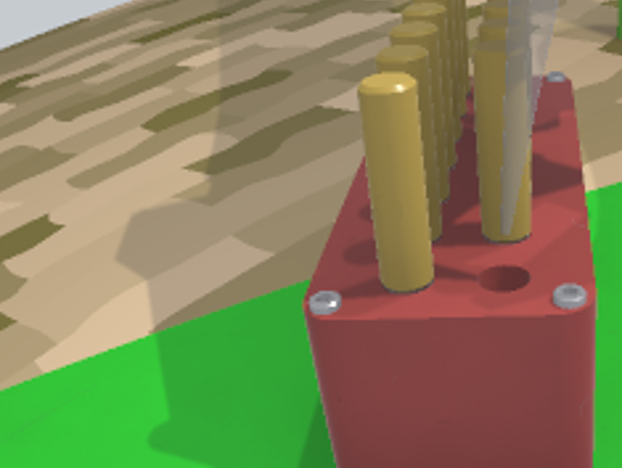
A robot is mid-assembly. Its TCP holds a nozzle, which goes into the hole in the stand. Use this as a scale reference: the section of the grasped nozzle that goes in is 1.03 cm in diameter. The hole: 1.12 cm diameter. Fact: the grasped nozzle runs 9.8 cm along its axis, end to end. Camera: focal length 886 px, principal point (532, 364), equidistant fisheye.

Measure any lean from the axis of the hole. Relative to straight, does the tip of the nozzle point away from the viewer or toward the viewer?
toward

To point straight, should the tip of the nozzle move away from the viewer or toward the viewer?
away

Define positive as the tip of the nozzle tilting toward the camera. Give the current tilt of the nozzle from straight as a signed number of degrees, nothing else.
10

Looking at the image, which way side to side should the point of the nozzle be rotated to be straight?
Right

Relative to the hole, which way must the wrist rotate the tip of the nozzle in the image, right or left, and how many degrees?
Right, 9 degrees

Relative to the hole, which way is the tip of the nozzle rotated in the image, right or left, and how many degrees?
Left, 9 degrees
